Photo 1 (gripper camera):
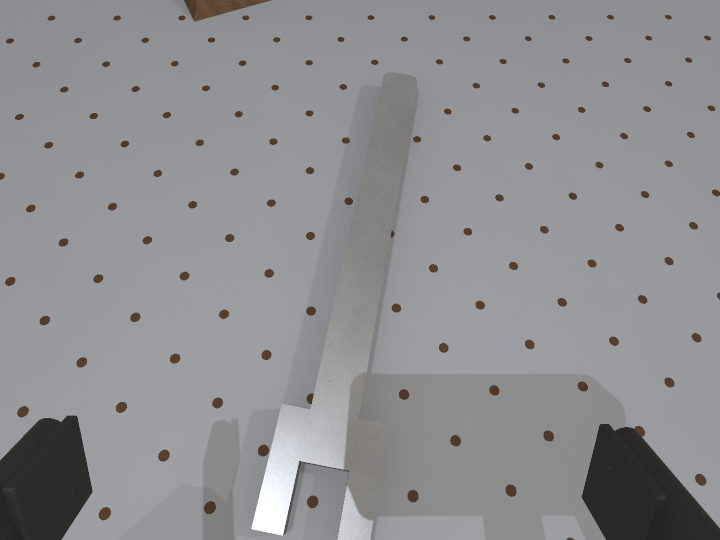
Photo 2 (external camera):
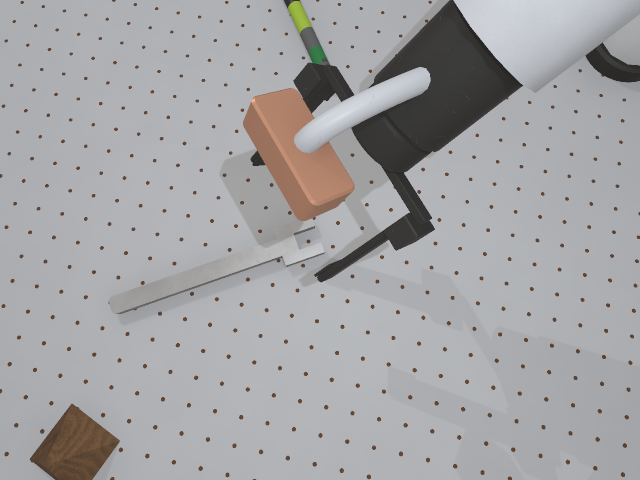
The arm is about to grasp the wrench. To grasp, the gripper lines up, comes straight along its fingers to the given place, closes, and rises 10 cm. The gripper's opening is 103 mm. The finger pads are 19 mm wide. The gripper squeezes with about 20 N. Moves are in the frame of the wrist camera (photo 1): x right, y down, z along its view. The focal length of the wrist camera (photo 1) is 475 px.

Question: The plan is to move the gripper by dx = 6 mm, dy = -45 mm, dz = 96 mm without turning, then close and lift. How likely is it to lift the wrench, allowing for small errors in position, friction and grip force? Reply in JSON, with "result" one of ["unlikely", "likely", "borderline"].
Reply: {"result": "borderline"}

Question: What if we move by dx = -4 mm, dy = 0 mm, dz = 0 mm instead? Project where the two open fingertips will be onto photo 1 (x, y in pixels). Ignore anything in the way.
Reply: (66, 453) and (570, 460)
